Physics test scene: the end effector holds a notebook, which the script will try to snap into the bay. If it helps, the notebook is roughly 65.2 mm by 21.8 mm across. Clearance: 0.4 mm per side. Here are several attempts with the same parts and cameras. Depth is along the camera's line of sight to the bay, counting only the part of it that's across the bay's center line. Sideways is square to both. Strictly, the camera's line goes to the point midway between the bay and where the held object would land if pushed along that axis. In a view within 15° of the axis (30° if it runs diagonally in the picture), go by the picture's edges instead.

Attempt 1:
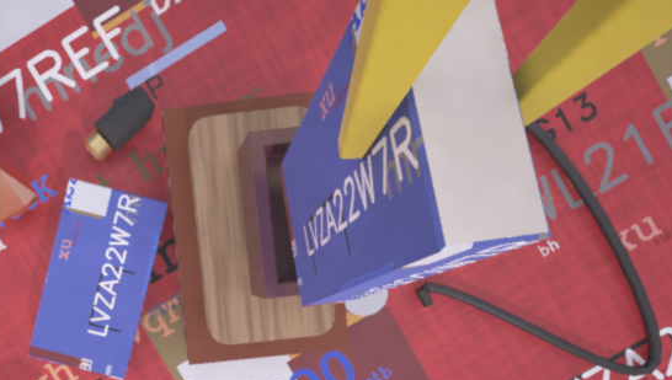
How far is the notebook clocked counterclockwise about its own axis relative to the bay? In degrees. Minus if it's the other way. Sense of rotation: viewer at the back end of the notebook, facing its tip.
2
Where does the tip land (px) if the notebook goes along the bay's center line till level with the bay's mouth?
[306, 235]

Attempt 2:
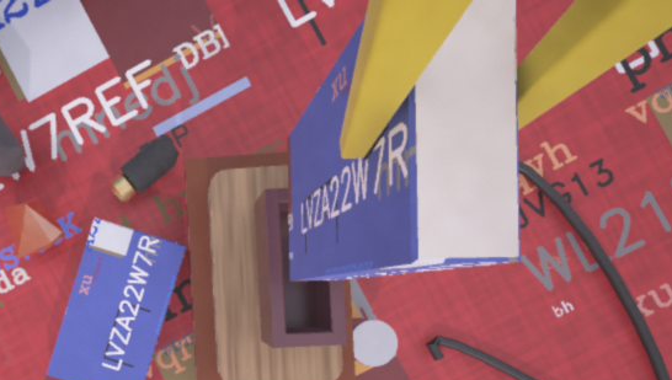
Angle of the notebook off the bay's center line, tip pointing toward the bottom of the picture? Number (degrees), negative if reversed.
0
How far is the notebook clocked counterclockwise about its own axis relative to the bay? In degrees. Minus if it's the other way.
-2
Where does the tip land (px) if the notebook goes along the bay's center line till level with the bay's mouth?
[301, 216]

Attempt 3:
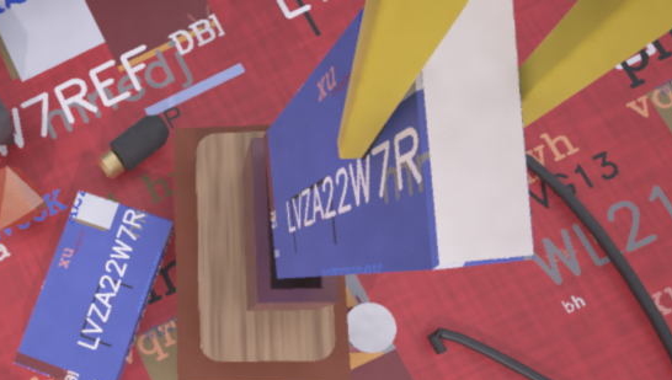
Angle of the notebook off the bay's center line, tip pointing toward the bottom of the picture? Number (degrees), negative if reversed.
-8
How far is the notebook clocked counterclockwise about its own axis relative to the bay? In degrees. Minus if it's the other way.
5
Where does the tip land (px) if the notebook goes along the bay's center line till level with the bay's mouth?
[290, 208]

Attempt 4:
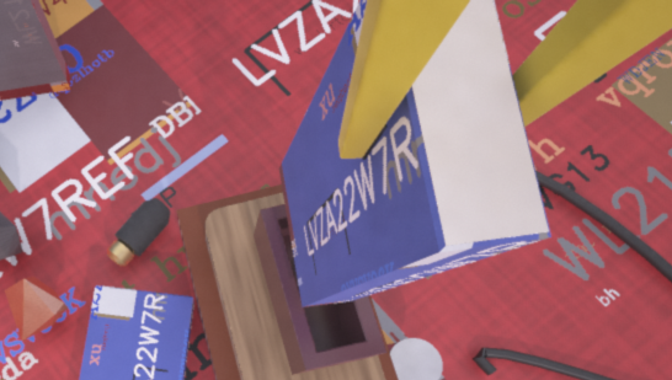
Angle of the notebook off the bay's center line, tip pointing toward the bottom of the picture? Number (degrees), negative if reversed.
-6
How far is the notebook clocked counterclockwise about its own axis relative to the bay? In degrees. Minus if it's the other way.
-5
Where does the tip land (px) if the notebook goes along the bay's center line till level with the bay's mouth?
[309, 241]

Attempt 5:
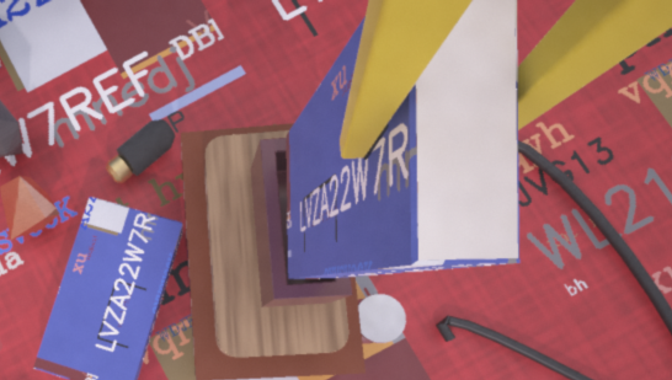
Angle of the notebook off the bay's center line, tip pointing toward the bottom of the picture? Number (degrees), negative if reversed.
-7
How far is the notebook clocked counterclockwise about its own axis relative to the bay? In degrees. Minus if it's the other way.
-2
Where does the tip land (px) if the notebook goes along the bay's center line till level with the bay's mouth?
[304, 214]

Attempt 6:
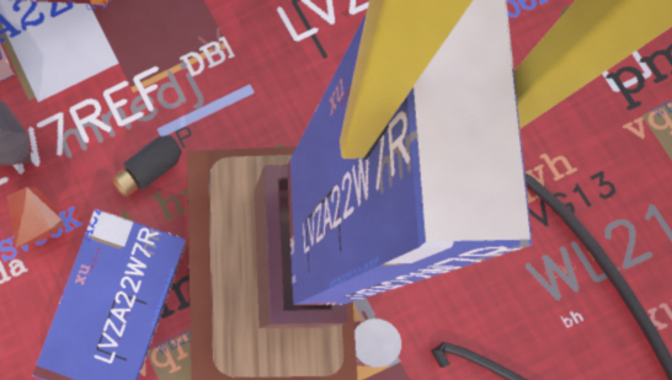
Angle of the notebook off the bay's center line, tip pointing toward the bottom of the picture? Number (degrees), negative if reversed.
0
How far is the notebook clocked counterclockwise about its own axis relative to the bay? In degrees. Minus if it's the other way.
0
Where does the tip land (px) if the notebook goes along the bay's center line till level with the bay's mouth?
[305, 242]

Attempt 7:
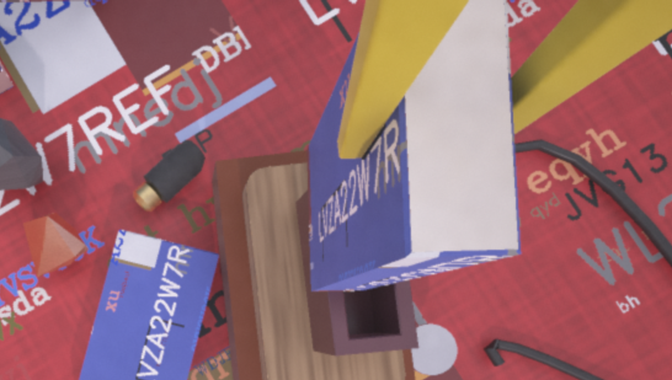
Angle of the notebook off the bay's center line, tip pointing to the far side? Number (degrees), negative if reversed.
5
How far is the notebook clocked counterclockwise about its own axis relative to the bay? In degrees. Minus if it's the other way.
-5
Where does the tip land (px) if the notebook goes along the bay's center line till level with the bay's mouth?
[332, 220]

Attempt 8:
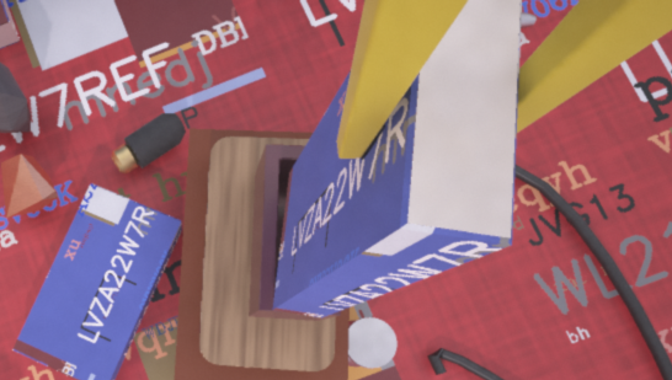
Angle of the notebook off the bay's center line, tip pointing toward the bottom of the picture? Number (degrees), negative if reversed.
3
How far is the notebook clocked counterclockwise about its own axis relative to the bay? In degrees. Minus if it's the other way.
-5
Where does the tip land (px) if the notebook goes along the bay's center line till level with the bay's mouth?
[302, 246]
